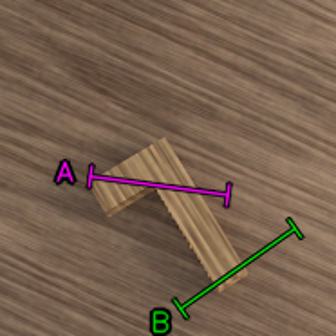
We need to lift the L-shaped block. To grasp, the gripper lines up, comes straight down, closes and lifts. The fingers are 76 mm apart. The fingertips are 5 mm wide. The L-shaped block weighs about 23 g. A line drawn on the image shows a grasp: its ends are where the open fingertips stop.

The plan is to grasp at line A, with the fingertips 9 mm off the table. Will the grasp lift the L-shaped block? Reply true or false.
false
